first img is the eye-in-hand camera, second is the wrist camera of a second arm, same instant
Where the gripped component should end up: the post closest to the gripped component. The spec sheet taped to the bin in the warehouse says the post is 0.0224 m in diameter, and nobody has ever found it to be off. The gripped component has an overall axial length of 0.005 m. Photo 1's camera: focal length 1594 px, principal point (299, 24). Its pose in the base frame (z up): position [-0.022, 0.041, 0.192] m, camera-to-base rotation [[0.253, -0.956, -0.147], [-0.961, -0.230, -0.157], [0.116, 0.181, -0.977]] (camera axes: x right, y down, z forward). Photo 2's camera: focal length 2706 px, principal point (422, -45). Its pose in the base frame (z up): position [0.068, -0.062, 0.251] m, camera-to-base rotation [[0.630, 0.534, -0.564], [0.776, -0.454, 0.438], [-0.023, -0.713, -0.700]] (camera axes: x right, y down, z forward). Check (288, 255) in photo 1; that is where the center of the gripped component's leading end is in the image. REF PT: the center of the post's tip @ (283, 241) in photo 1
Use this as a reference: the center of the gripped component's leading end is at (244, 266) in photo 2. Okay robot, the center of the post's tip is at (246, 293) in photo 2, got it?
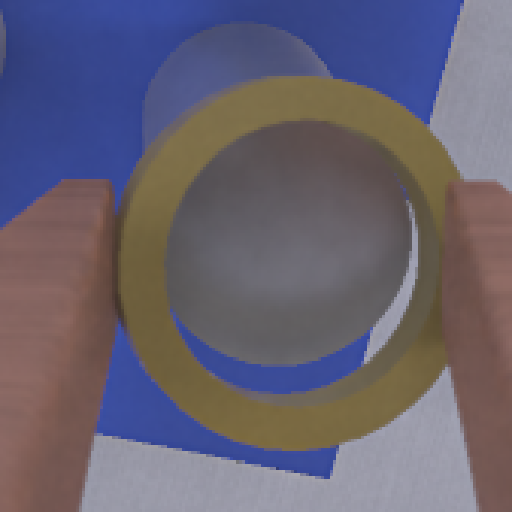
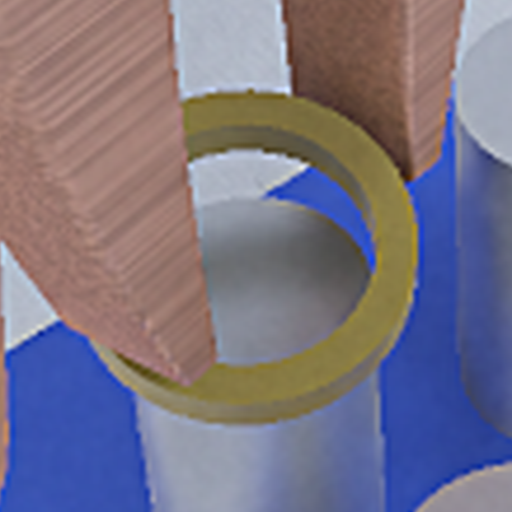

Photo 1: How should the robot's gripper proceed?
Swing the gripped component's rear end 12° left and 8° away from the camera, pivoting on its leading end. Then guide it straight on.
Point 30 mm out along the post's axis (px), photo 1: (331, 382)
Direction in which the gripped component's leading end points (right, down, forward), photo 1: [-0.27, 0.02, 0.96]
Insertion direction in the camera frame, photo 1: [-0.12, -0.18, 0.98]
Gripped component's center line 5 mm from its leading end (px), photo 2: (243, 242)
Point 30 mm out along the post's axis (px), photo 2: (221, 62)
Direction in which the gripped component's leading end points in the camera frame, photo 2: [-0.04, 0.52, 0.85]
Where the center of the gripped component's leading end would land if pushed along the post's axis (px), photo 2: (247, 293)
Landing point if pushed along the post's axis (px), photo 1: (283, 241)
